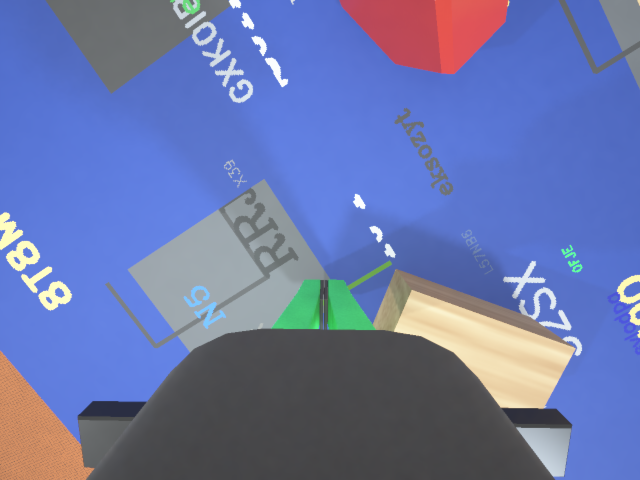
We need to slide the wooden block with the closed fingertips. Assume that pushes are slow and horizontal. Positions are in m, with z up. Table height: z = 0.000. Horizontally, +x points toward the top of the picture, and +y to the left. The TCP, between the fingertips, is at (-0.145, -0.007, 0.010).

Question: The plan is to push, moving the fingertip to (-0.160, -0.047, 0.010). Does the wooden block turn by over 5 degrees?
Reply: No

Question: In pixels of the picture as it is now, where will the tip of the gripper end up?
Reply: (408, 324)
